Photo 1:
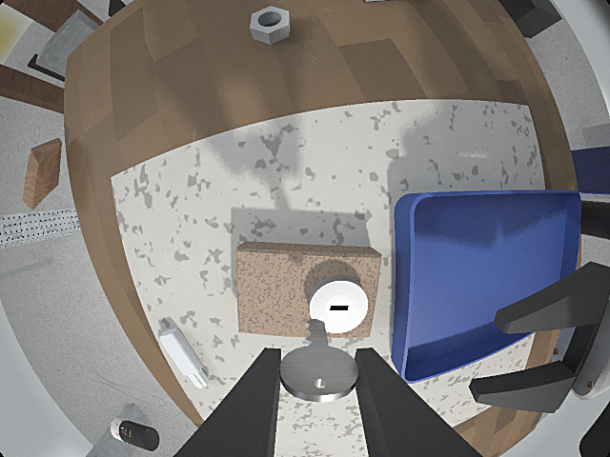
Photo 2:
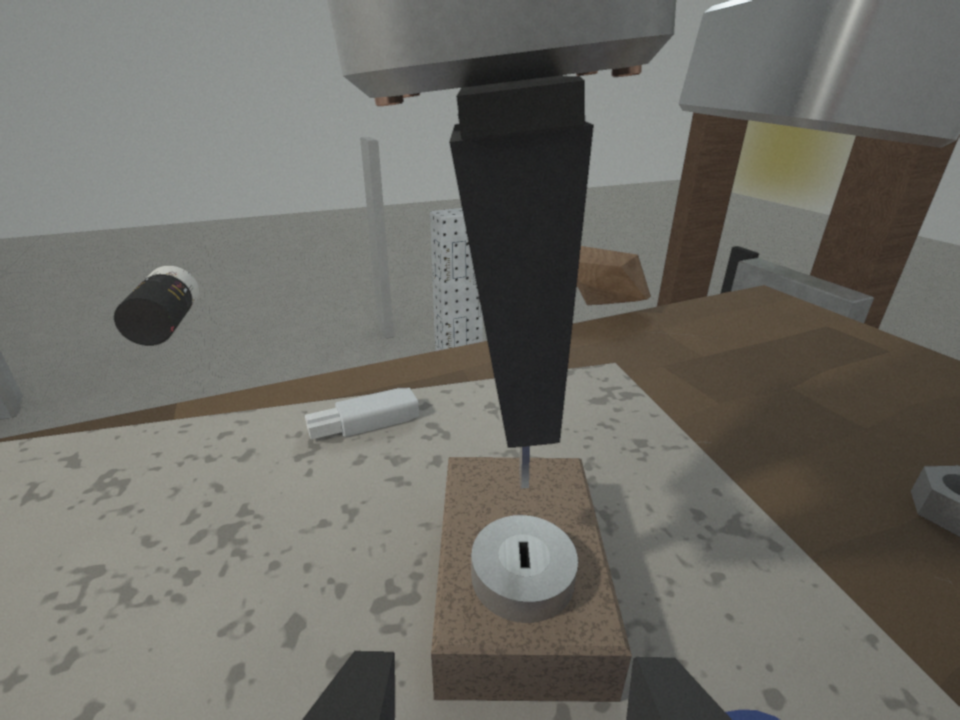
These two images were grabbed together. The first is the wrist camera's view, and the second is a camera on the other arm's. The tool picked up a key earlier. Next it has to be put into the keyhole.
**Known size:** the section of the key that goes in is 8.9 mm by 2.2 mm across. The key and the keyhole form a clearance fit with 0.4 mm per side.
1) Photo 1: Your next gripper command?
Shift the key 13.1 mm to the right and 3.5 mm further from the camera. Then slide it straight in.
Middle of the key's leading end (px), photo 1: [314, 320]
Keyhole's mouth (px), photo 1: [339, 308]
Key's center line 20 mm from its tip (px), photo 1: [316, 347]
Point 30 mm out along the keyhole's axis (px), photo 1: [349, 340]
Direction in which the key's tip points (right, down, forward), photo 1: [-0.02, -0.15, 0.99]
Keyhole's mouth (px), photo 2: [524, 554]
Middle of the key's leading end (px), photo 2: [523, 485]
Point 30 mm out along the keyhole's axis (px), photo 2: [530, 474]
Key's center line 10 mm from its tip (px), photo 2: [524, 459]
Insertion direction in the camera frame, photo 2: [-0.01, 0.87, 0.48]
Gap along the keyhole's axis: 14.0 mm
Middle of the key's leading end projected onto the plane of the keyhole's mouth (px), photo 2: [521, 519]
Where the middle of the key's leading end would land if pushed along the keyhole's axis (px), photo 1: [312, 307]
